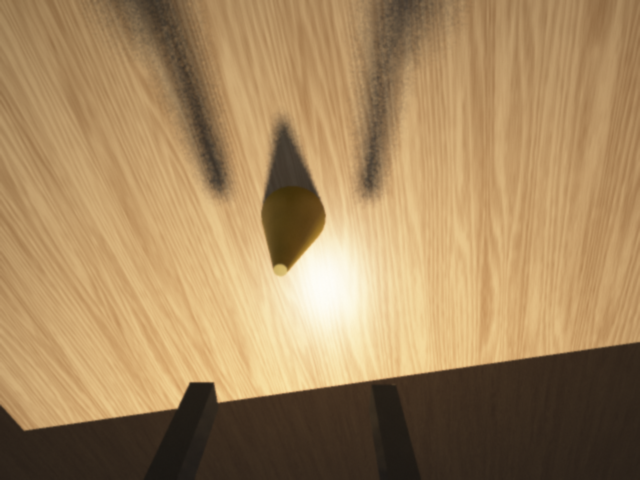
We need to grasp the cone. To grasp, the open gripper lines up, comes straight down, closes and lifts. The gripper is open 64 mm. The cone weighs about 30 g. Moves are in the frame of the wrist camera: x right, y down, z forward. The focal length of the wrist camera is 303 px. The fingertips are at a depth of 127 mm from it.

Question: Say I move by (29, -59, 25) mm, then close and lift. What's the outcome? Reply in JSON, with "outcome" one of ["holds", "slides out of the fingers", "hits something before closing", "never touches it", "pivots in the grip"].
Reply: {"outcome": "hits something before closing"}
